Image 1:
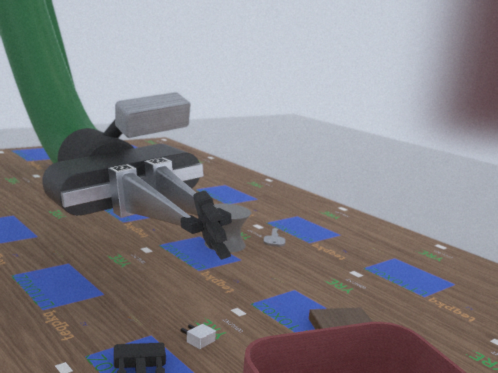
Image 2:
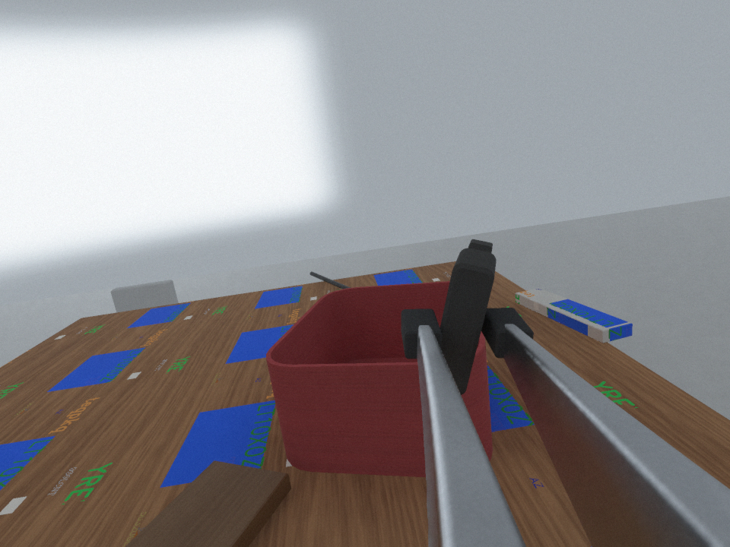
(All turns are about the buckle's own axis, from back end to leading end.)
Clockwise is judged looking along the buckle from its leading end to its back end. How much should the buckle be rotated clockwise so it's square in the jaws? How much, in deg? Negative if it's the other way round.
+9
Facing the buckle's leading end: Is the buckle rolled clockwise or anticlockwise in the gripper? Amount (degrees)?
anticlockwise, 9 degrees
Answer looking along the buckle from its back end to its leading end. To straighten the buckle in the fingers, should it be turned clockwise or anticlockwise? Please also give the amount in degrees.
anticlockwise, 9 degrees
